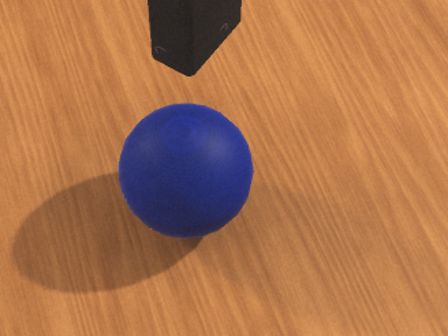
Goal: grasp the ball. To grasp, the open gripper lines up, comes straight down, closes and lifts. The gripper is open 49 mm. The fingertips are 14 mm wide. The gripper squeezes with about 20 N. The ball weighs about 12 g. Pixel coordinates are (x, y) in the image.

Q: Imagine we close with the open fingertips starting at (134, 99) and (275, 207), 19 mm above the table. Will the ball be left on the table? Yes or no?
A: No
